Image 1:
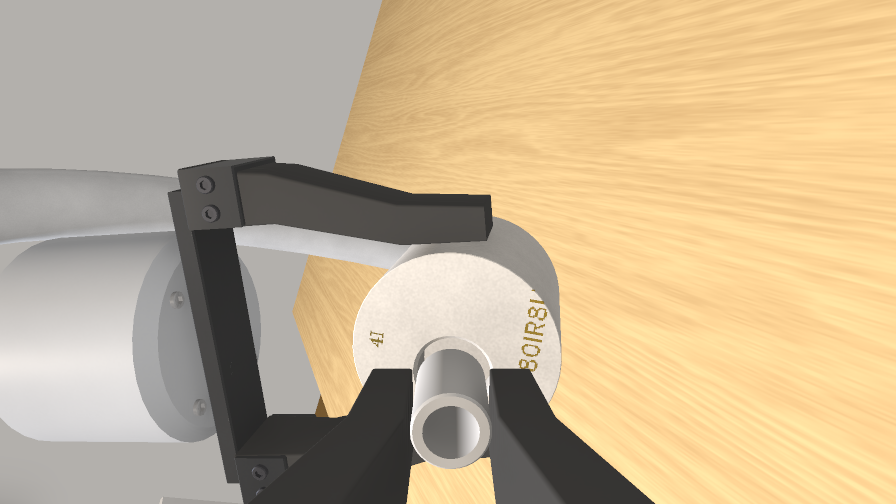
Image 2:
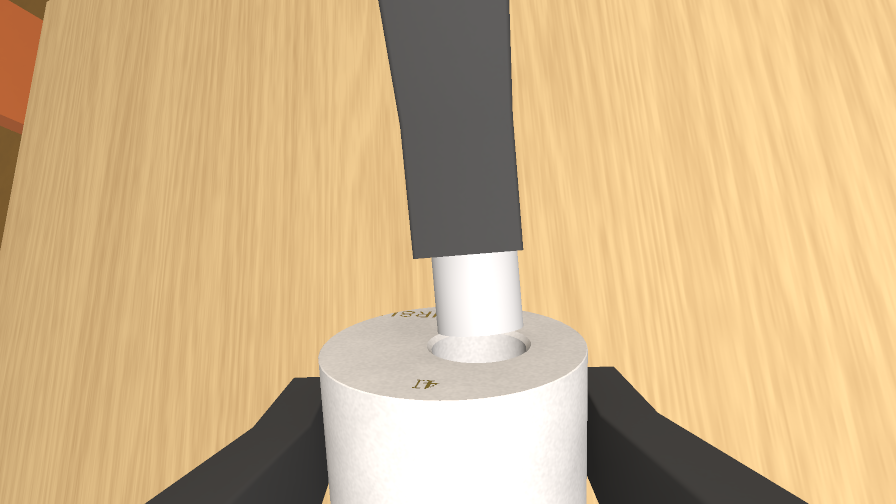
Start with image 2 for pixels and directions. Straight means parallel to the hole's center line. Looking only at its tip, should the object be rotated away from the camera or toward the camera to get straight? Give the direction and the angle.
Away from the camera, 9°
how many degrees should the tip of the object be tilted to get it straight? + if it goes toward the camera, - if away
-9°
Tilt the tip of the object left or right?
Left
